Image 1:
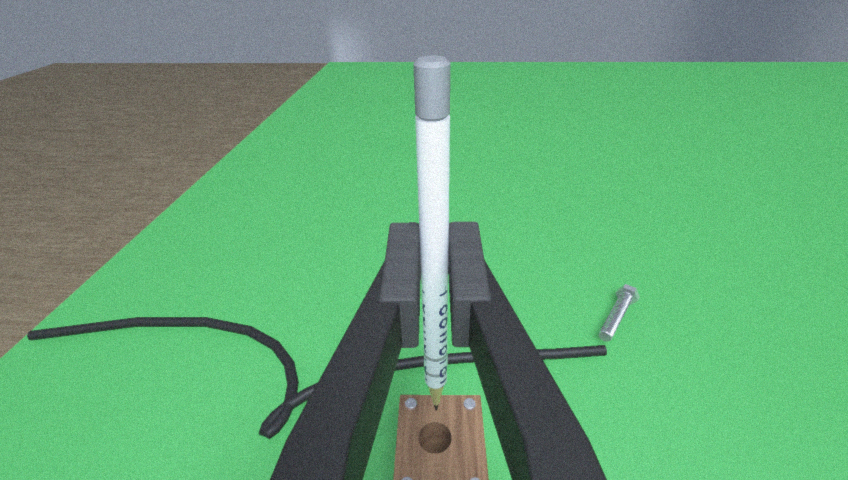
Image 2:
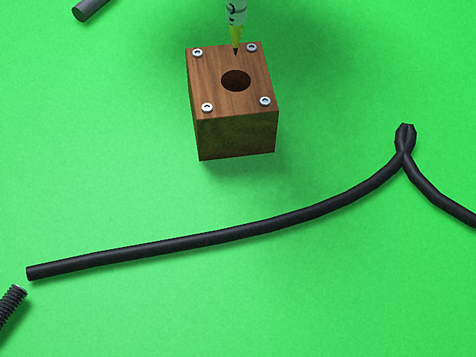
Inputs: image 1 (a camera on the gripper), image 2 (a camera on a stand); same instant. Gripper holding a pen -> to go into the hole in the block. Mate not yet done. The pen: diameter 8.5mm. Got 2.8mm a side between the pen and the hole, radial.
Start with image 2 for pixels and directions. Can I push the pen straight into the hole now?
Yes. It's lined up and straight, so guide it straight in.
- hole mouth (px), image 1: (435, 437)
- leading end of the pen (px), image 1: (436, 409)
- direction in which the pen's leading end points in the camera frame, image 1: [0.02, 0.82, 0.57]
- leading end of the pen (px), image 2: (235, 54)
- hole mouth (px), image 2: (235, 80)
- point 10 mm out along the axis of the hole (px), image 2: (236, 65)
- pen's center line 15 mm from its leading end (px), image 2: (235, 28)
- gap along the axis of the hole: 17.7 mm
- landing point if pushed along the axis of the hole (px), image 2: (234, 82)
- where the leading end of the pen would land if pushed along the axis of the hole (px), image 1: (436, 434)
